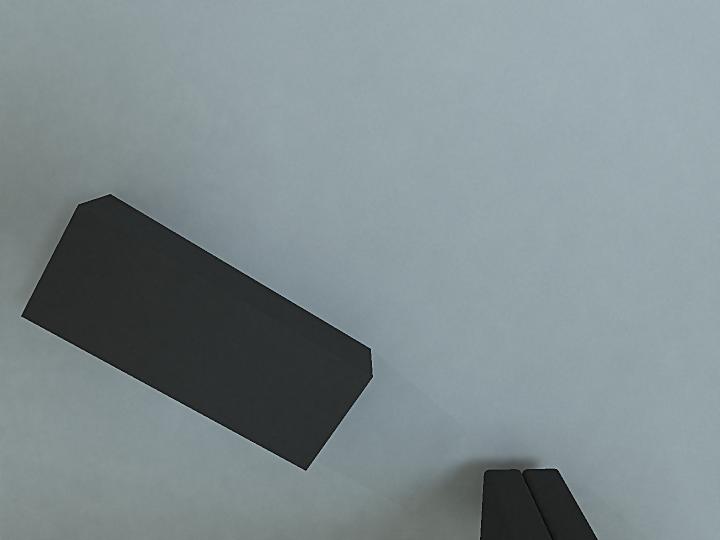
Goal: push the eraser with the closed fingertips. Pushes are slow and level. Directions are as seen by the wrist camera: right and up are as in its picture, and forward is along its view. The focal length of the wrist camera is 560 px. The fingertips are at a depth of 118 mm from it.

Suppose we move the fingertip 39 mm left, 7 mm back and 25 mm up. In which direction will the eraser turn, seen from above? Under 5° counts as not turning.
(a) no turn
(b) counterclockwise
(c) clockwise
a
